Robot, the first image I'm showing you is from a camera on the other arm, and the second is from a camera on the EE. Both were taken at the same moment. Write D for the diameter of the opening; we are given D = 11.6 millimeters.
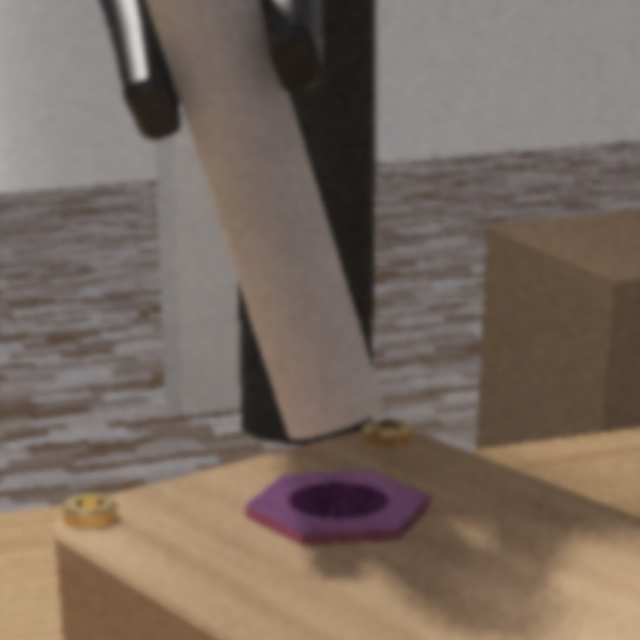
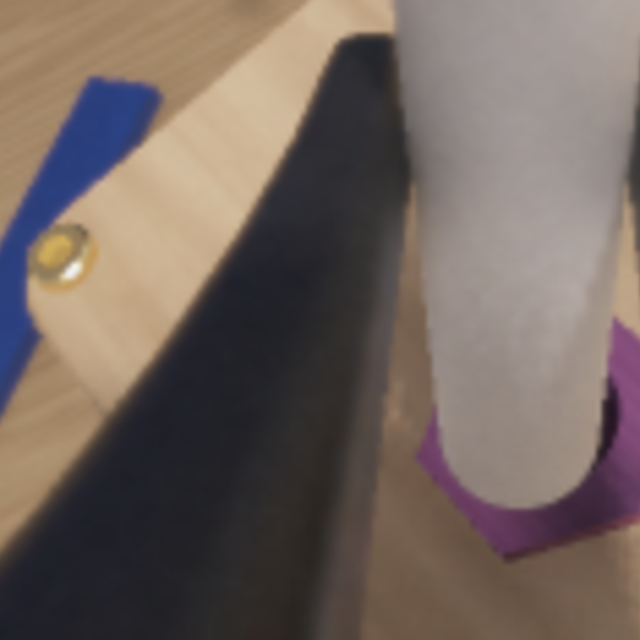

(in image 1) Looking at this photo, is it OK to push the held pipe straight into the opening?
Not yet. Tilt the held pipe's back end 18 deg right and 6 deg towards the camera, pivoting on its tip. Move the held pipe 4 mm towards the camera. Then push it straight in.
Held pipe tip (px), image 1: [336, 420]
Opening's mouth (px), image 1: [338, 499]
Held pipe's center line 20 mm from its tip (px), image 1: [282, 250]
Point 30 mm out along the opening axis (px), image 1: [340, 235]
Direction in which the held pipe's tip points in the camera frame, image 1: [0.32, 0.90, 0.30]
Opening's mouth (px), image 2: [546, 418]
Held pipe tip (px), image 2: [519, 428]
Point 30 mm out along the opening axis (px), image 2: [406, 223]
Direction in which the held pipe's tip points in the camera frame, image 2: [0.00, 0.56, 0.83]
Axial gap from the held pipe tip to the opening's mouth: 8 mm
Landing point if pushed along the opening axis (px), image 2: [553, 472]
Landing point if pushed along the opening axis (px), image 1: [335, 486]
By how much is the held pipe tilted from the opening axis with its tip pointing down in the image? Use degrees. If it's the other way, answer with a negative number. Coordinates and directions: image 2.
-5
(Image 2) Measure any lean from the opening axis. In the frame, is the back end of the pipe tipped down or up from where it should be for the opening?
down
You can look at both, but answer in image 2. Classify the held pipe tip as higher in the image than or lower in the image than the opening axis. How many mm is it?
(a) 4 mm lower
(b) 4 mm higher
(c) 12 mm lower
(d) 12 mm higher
a
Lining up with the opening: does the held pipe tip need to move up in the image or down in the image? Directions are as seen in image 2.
Up
